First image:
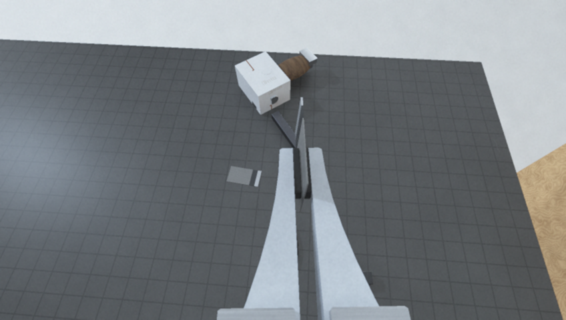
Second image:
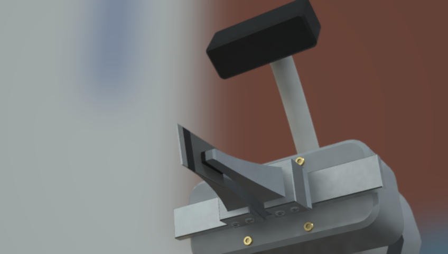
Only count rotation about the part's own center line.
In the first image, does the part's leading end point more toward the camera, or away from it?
away
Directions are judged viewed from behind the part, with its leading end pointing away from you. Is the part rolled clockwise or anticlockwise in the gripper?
clockwise
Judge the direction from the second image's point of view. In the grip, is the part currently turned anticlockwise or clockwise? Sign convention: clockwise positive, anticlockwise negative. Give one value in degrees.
-4.7
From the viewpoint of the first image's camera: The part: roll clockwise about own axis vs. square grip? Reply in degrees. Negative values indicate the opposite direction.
+4.7
